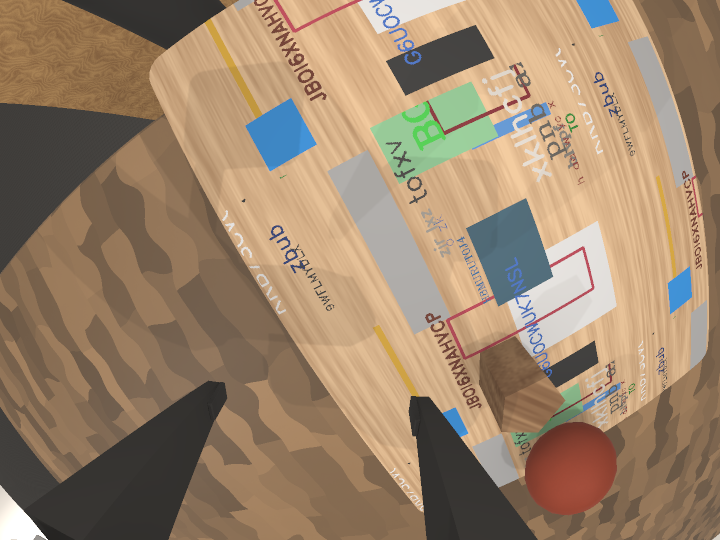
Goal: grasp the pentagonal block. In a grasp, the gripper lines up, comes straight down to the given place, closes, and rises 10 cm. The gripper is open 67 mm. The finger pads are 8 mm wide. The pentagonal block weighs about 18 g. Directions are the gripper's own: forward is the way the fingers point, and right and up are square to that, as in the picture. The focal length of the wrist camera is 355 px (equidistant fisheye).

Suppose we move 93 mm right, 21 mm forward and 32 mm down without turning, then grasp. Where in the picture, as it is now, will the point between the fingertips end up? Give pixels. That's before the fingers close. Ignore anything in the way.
(517, 425)

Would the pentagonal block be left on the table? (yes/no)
no
